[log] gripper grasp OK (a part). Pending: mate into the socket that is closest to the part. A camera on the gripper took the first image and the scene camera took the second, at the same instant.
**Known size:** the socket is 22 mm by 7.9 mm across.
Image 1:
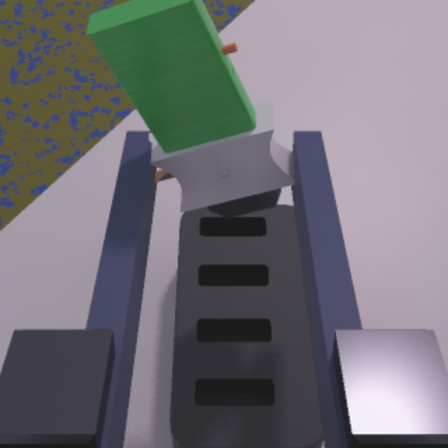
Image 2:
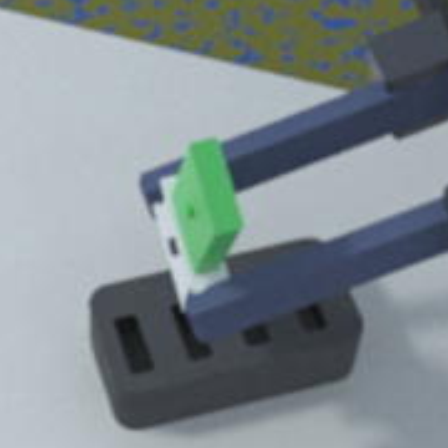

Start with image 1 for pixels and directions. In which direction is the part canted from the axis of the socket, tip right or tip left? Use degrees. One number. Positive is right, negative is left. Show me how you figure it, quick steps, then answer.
Tip at x=250, y=205
50 mm back along its center line: x=180, y=80
If it were straight, that would be at x=256, y=71
The difference has a component of 76.5 px left
At about 4.3 px/mm, that's 76.5 / 4.3 = 17.8 mm
Its top leans asin(17.8 / 50) = 21° that way, so its tip points right
Answer: 21
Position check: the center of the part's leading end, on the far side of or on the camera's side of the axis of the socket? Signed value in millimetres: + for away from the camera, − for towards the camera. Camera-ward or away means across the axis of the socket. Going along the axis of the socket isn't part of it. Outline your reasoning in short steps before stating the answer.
Image 1: tip at x=250, y=205, socket at x=233, y=275
Image 2: tip at x=181, y=262, socket at x=191, y=330
Let g be the gap along the axis, d the offset away from image 1's camera, and s the offset to the right in image 1
s ≈ 4.5 mm
In image 1 it looks 19.6 mm out along the axis: 0.54 g + 0.84 d - 0.02 s = 19.6
In image 2 it looks 20.1 mm out along the axis: 0.55 g - 0.26 d + 0.8 s = 20.1
Solving: g = 31.5 mm, d = 3.2 mm
Answer: 3.2
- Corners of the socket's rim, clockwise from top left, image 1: x=198, y=264, x=268, y=264, x=269, y=286, x=197, y=286
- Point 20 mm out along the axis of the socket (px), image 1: x=234, y=238
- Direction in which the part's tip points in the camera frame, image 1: [0.36, 0.63, 0.69]
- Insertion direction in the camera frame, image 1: [0.00, 0.67, 0.74]
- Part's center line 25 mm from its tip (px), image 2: x=192, y=238
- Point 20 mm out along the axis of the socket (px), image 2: x=193, y=294
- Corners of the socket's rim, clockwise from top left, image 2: x=169, y=305, x=192, y=299, x=213, y=355, x=189, y=361
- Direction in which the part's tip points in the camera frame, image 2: [-0.04, 0.20, 0.98]
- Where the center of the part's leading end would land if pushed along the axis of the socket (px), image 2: x=177, y=320
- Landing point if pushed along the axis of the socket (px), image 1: x=248, y=267
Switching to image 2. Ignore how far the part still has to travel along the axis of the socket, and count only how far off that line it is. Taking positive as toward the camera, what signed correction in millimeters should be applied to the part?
+3.3 mm
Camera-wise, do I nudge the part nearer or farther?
nearer
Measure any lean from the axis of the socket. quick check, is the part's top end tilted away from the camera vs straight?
no
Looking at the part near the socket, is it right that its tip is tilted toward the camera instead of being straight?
No
